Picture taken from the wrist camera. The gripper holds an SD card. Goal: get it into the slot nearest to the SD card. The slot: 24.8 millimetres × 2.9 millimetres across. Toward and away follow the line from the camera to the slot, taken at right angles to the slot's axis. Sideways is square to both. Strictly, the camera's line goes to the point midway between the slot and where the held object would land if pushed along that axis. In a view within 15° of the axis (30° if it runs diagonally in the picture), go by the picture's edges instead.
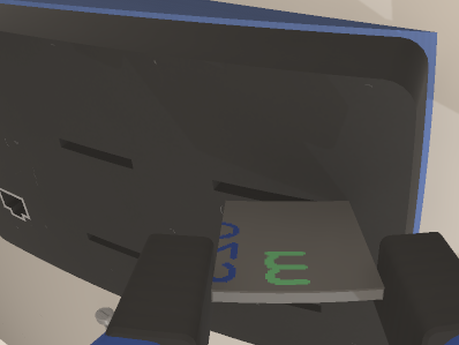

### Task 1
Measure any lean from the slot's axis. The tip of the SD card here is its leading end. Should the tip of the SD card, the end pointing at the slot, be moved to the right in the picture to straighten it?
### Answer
Yes
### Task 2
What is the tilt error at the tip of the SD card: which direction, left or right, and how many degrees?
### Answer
Left, 14°
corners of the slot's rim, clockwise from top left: (212, 179), (321, 201), (321, 212), (213, 190)
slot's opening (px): (265, 196)
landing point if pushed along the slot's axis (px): (296, 191)
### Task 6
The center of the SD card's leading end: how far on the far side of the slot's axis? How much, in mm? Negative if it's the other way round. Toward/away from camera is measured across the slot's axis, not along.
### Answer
-5.9
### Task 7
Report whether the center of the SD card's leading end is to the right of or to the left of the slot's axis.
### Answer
right
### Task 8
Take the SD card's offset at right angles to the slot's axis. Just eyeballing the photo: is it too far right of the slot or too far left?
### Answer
It's too far right.
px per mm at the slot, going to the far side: 3.3
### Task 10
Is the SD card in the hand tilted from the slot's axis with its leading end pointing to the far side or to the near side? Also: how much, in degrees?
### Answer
far side, 25 degrees
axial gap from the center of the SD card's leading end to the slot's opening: 5.0 mm
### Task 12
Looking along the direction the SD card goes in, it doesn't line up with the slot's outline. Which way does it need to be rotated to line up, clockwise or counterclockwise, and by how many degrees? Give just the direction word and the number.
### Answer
counterclockwise 2
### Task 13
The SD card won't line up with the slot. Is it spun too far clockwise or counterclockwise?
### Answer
It's spun 2° too far clockwise.
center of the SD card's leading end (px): (287, 205)
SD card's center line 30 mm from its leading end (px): (297, 290)
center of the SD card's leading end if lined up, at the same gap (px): (255, 210)
